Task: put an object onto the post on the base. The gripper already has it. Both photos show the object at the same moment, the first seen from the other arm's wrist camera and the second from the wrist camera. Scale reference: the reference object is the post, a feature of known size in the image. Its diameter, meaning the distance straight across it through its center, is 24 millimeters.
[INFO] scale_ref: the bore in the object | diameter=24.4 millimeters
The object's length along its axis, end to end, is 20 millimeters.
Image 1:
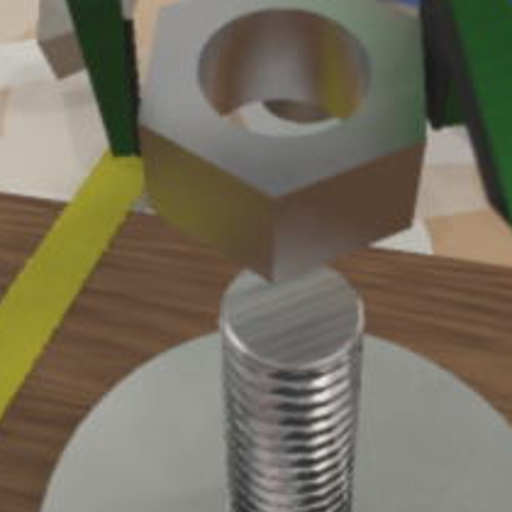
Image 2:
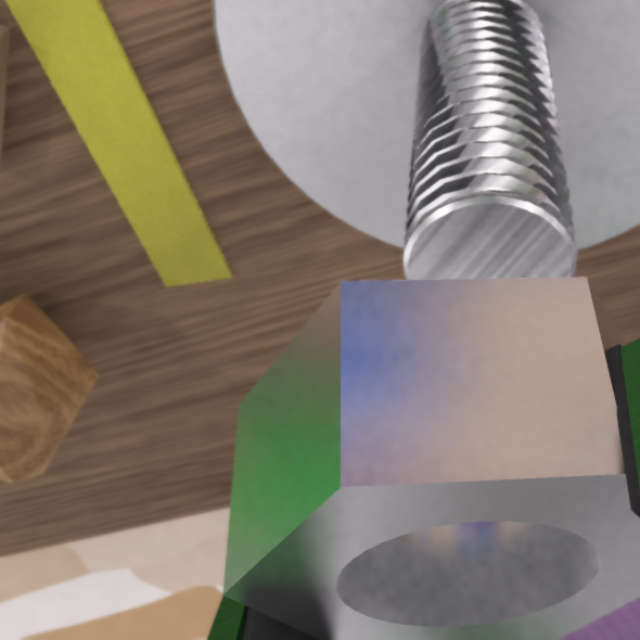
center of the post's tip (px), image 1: (291, 307)
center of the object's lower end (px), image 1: (281, 159)
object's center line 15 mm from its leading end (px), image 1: (283, 94)
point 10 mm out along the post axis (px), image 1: (292, 265)
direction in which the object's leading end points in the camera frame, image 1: [0.07, 0.71, 0.70]
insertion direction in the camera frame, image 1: [0.06, 0.82, 0.57]
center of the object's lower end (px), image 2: (452, 395)
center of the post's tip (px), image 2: (489, 270)
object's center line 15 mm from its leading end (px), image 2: (464, 525)
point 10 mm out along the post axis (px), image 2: (491, 322)
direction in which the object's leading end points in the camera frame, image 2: [-0.10, -0.78, 0.62]
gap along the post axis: 26.4 mm
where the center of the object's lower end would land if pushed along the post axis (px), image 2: (455, 241)
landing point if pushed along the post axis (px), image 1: (281, 277)

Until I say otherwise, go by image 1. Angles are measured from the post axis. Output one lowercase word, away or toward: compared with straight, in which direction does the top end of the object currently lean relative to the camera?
toward

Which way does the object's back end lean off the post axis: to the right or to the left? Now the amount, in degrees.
right, 1°

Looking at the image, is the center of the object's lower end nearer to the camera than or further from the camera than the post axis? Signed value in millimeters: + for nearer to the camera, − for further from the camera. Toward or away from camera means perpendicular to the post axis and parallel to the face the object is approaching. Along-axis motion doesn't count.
-6.4

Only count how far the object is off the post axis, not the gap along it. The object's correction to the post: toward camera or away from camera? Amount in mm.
Toward camera, 6.4 mm.
